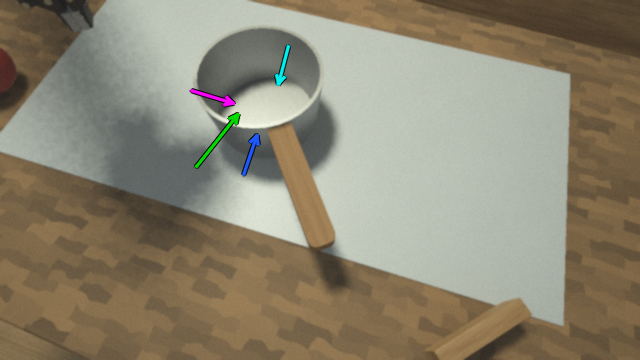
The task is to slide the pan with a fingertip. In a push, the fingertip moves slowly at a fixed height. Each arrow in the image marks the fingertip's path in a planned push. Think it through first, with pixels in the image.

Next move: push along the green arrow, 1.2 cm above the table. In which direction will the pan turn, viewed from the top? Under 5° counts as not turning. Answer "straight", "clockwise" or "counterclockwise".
Center of mass: [266, 105]
Path: [196, 166] to [237, 114]
Looking along the push, its line passes 2.8 cm left of the center of mass.
Pushing on the left turns it clockwise.
Answer: clockwise
